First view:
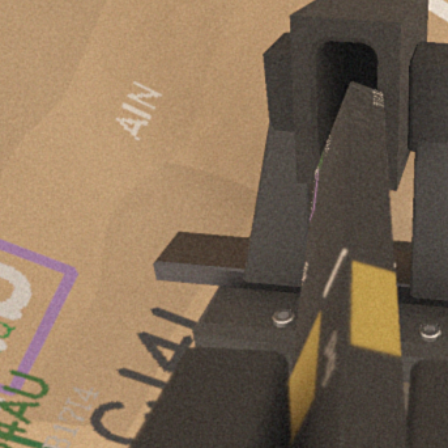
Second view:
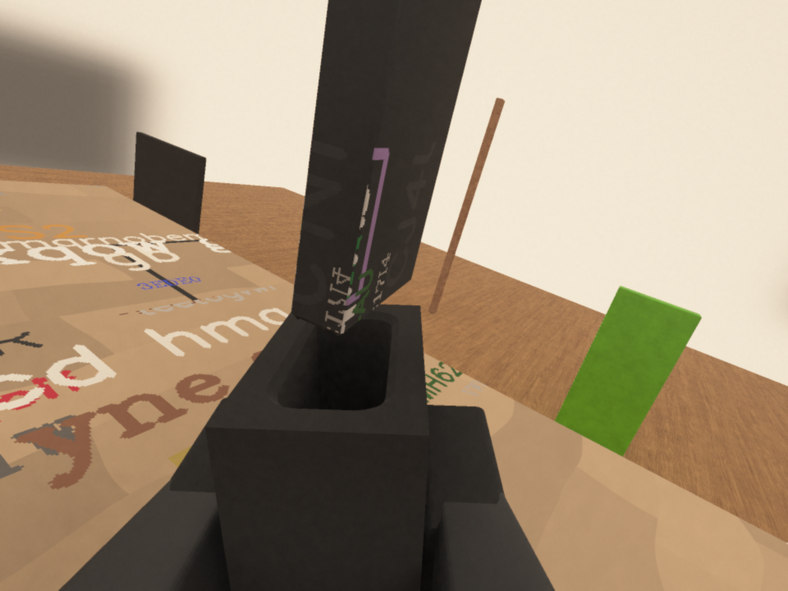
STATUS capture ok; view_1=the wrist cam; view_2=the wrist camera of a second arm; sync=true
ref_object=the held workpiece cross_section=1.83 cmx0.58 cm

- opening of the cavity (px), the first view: x=345, y=107
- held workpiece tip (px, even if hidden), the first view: x=348, y=131
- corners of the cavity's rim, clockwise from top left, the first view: x=313, y=40, x=377, y=45, x=375, y=169, x=317, y=164
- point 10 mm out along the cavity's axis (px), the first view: x=333, y=125
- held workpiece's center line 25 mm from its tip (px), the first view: x=345, y=209
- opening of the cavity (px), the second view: x=344, y=348
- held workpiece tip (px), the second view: x=358, y=298
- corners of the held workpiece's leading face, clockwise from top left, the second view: x=295, y=318, x=373, y=271, x=406, y=283, x=338, y=337
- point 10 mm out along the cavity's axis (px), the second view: x=342, y=270
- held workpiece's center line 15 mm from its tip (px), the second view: x=385, y=165
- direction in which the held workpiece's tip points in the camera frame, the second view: [-0.21, 0.88, 0.42]
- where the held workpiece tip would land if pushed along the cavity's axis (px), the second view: x=359, y=355
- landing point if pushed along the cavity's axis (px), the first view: x=357, y=117

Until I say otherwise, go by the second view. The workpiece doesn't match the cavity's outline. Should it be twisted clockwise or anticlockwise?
anticlockwise

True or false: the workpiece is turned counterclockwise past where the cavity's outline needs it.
False

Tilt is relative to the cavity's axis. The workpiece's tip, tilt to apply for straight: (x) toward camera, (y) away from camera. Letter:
x

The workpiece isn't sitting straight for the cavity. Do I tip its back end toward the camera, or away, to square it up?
Away

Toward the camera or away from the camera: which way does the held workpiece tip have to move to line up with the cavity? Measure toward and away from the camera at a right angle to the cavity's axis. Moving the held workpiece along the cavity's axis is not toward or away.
away

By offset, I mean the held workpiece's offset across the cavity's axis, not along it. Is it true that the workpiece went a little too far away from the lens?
No

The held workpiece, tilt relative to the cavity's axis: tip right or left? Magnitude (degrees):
10 degrees left
